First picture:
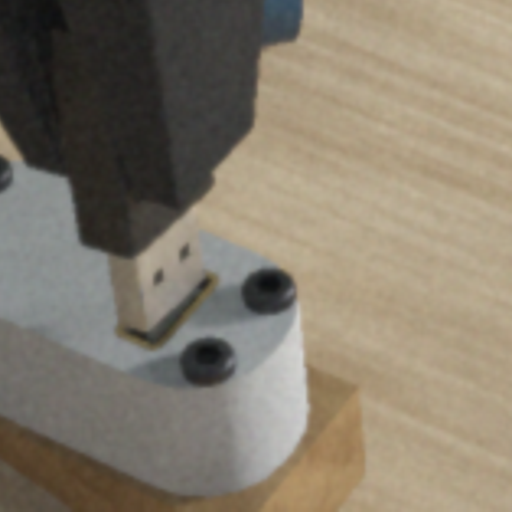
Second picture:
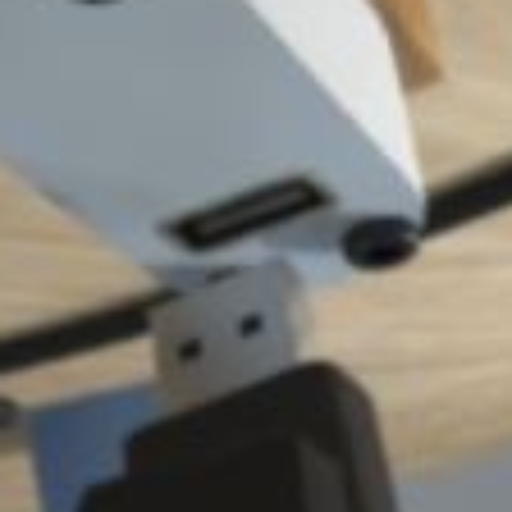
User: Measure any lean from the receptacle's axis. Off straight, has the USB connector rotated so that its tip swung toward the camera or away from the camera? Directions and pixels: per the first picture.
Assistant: Toward the camera
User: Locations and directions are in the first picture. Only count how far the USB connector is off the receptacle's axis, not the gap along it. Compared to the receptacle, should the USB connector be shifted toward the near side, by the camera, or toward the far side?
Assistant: Toward the far side, 4.3 mm.
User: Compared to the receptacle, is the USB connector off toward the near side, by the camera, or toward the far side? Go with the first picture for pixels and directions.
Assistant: Toward the near side, 4.3 mm.
